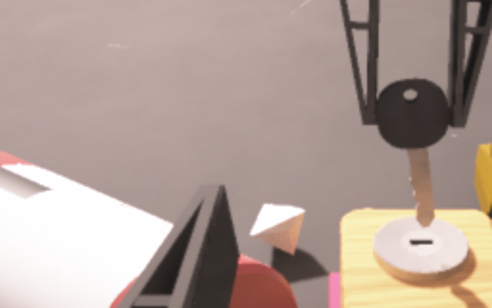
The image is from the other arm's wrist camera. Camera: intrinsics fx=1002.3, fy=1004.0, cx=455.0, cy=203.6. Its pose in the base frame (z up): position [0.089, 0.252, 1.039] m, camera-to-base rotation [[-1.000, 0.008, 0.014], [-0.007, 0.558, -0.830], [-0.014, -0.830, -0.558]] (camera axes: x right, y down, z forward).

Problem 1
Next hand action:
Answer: Swing the held key's tail end 9° to the right and 2° nearer to the camera, pivoting on its tip. Turn it 2° anticlockwise, as seen from its tail end. Move the held key 0.7 mm to the left and 3.3 mm further from the camera. Then push it straight in.
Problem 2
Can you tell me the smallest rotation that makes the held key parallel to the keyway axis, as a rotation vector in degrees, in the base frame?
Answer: [-2, -9, 0]
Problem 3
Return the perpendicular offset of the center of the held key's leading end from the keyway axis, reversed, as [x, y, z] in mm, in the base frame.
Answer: [0.7, -3.3, 0.0]
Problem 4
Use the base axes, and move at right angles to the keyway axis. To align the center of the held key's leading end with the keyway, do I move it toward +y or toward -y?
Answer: -y
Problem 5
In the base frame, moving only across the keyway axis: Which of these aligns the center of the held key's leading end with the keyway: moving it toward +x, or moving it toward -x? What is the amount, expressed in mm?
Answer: 0.7 mm +x
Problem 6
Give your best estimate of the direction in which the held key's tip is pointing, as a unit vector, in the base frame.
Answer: [-0.07, 0.05, -1.00]
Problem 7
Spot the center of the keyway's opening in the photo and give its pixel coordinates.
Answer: (421, 242)
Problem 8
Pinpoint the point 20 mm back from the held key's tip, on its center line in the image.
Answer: (418, 164)
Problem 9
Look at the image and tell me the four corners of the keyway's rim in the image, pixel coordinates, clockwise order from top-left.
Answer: (409, 239), (432, 239), (433, 245), (410, 245)
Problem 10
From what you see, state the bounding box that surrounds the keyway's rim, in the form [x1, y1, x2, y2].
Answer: [409, 239, 433, 245]
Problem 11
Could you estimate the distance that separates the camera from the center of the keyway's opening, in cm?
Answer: 29.4 cm
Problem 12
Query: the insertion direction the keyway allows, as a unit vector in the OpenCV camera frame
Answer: [-0.08, 0.83, 0.55]
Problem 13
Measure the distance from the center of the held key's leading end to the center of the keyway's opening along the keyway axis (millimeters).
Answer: 8.3
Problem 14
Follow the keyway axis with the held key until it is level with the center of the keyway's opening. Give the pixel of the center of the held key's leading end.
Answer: (423, 249)
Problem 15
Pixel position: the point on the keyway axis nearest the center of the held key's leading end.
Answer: (423, 219)
